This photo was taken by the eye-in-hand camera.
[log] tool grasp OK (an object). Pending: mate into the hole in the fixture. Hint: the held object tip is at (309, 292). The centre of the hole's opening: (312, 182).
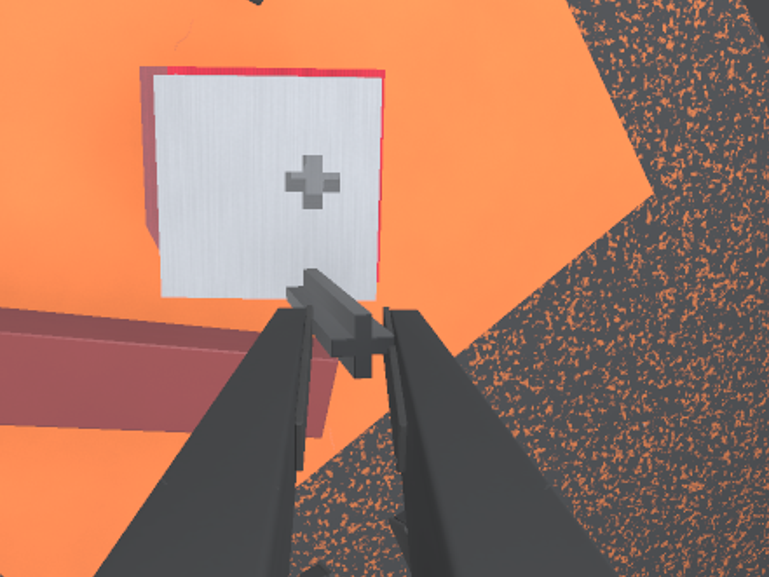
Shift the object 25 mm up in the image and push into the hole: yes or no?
No. Tilt the object's back end 13° left and 6° down in the image, pivoting on its leading end. Then make that move, and guide it straight in.
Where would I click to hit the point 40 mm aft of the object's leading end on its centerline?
(351, 334)
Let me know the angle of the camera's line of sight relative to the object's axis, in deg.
16°
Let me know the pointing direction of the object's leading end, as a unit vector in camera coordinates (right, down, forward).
[-0.22, -0.11, 0.97]
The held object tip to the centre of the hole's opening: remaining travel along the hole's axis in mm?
Can't tell exactly from nearly end-on: probably 2 to 20 mm. A side view would help.
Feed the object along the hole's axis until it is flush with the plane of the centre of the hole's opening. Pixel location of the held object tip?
(310, 285)
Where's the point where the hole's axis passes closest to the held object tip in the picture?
(311, 185)
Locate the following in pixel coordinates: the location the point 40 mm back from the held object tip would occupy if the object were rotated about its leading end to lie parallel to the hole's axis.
(301, 356)
